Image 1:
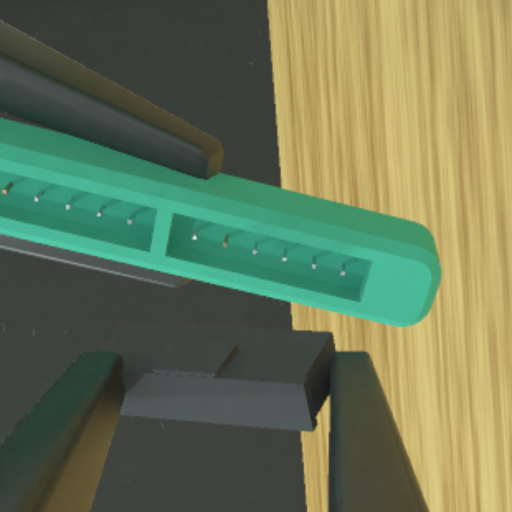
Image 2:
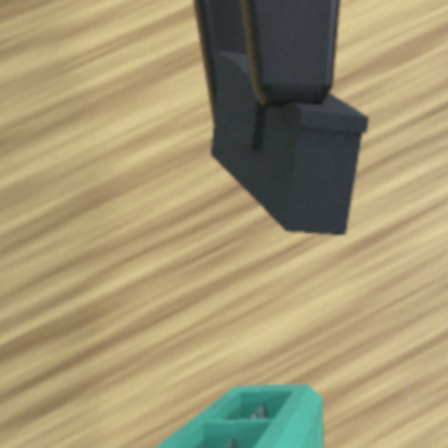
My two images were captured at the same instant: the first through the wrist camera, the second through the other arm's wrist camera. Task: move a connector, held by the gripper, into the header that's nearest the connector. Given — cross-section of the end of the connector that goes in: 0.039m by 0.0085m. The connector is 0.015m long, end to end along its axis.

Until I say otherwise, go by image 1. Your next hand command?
Tilt the connector's tail end 17° right and 11° toward the camera, pivoting on its leading end. Twist it 23° clockwise, as seen from its tail end. Move the connector 4 mm right and 4 mm toward the camera. Then slide it straight in.
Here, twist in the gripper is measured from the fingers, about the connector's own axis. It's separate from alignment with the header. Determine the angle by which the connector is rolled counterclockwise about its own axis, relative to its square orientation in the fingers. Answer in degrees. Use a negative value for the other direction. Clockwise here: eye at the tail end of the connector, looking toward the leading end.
9
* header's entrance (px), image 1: [269, 258]
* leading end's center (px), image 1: [230, 346]
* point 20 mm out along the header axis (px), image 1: [262, 302]
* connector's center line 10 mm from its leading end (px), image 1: [205, 379]
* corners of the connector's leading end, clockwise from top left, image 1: [126, 320], [333, 330], [341, 374], [139, 360]
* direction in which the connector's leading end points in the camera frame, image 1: [0.32, -0.57, 0.76]
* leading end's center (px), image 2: [272, 193]
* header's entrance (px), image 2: [255, 403]
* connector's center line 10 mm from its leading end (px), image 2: [281, 121]
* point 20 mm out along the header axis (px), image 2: [248, 270]
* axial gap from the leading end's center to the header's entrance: 31 mm
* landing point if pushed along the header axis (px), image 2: [281, 405]
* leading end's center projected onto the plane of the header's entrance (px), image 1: [245, 273]
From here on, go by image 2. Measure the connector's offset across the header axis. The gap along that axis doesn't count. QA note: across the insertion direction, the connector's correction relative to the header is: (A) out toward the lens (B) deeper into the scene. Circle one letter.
B
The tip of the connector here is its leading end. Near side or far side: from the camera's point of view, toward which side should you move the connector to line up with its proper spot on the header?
Far side
